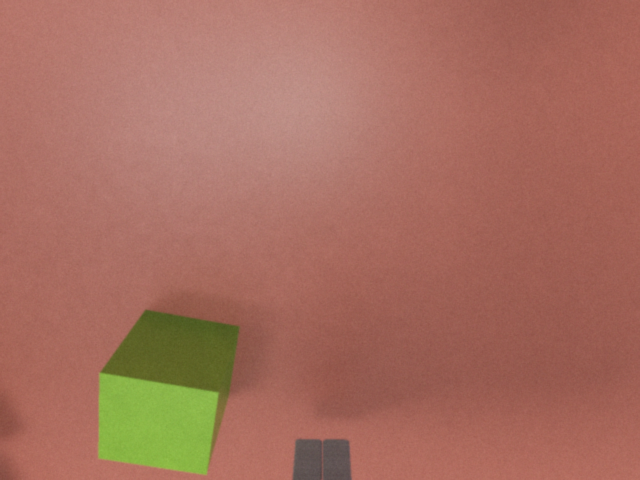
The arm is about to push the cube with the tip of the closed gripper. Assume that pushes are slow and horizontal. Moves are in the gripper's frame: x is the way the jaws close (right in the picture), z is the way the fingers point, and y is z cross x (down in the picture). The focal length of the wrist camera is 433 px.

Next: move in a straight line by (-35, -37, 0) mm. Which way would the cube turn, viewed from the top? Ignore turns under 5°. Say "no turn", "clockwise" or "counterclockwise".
counterclockwise
